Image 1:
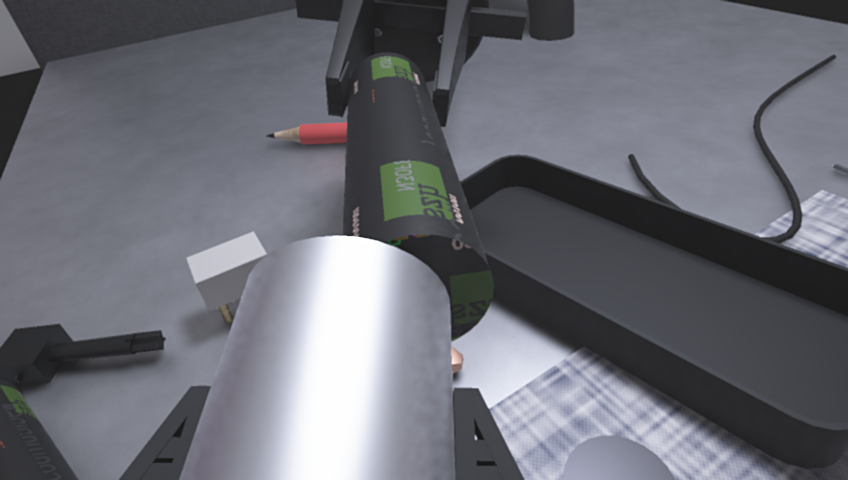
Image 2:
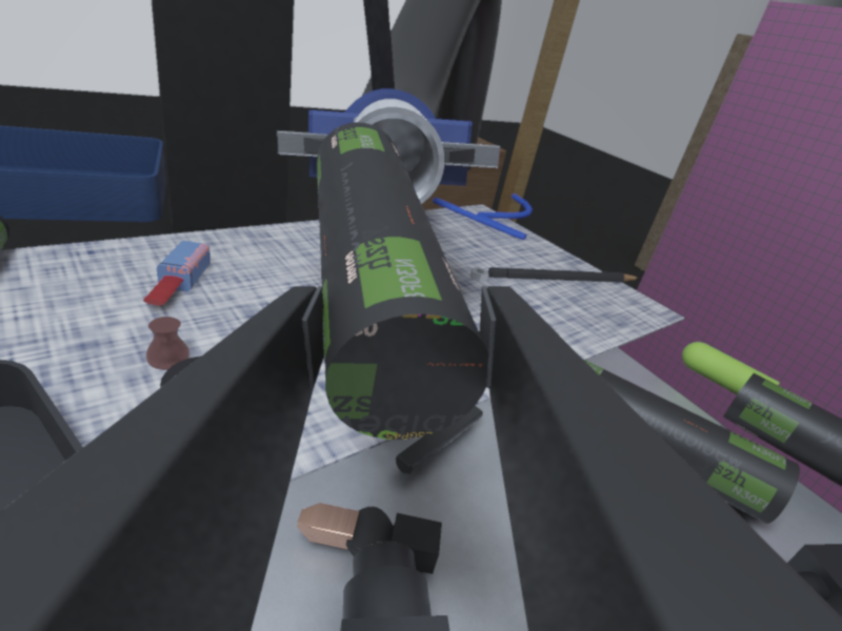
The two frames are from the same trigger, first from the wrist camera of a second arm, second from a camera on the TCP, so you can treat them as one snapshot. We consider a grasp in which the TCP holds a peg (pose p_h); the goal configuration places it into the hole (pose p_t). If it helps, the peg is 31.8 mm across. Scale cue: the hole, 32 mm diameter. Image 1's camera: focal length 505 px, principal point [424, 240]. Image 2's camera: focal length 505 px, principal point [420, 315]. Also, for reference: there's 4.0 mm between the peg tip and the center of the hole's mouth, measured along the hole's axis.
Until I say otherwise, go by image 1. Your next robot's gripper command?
Swing the peg's rear end 6° right and 10° to the near side, pivoting on its tip. Shift the peg 13.8 mm left. Then guide it straight in.
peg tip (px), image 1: [418, 297]
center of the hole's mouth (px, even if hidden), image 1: [349, 308]
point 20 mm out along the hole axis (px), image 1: [359, 238]
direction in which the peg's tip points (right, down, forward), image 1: [0.11, 0.58, -0.81]
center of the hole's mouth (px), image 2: [393, 161]
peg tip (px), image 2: [358, 164]
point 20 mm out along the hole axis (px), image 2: [395, 170]
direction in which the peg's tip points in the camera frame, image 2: [-0.18, -0.57, 0.80]
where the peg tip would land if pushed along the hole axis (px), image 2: [359, 162]
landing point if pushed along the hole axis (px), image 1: [417, 313]
